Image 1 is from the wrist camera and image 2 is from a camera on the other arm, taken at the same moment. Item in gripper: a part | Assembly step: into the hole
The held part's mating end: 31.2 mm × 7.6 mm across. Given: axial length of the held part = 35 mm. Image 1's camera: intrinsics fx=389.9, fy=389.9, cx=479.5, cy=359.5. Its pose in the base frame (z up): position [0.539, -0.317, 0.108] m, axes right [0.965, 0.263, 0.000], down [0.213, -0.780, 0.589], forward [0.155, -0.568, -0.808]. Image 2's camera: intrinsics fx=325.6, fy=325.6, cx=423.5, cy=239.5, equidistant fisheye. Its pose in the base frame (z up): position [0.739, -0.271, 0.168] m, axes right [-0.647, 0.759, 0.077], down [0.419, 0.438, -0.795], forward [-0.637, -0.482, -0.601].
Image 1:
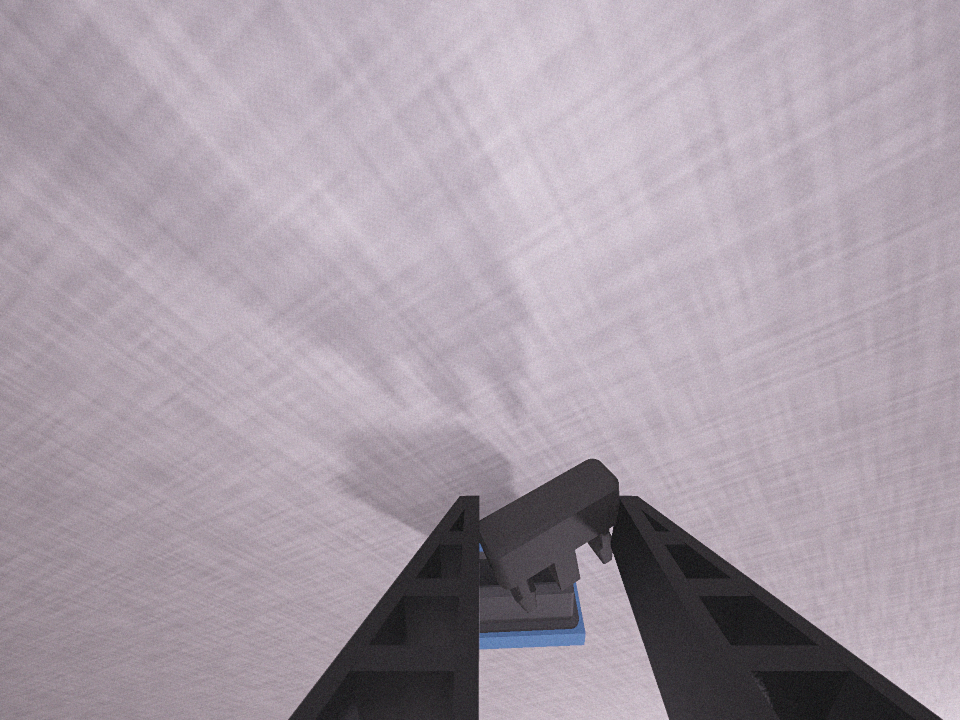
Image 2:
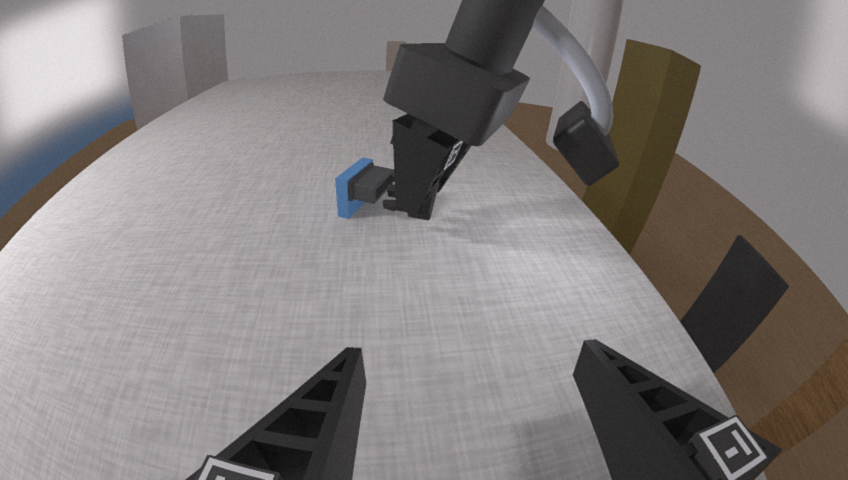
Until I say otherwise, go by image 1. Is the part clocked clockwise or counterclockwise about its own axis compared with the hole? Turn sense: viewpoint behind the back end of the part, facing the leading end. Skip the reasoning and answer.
counterclockwise

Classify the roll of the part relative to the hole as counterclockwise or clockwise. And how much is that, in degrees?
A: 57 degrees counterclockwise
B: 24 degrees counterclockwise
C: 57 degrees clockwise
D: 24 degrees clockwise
B

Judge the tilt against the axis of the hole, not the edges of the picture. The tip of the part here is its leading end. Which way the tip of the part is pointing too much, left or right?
It points too much to the right.

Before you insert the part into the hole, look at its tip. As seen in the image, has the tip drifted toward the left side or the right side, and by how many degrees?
The right side, 7 degrees

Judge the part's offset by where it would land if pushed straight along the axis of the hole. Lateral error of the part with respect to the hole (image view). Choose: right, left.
Right

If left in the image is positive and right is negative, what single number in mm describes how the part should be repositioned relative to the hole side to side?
+15.8 mm

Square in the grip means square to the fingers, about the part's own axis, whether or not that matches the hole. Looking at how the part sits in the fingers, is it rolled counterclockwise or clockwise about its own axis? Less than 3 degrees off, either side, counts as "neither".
counterclockwise

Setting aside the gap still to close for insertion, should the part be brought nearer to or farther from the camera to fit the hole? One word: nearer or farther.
farther

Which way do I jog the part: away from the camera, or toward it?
away
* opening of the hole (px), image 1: [509, 571]
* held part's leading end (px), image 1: [563, 573]
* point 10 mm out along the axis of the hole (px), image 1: [507, 555]
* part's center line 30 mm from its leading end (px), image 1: [549, 513]
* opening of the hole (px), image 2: [384, 185]
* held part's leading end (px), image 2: [388, 190]
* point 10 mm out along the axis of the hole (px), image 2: [396, 188]
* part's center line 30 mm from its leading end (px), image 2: [428, 196]
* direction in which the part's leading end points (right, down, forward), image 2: [-0.98, -0.19, 0.11]
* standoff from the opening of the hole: 10.1 mm
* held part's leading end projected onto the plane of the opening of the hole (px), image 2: [375, 187]
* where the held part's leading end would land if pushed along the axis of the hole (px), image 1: [563, 589]

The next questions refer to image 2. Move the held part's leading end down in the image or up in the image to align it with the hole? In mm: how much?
up, 2.5 mm

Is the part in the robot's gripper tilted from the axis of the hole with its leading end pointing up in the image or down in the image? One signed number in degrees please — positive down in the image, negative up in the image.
+3

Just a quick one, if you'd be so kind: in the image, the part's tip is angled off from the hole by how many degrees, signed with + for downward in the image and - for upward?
+3°

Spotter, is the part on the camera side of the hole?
Yes

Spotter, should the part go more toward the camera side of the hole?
No
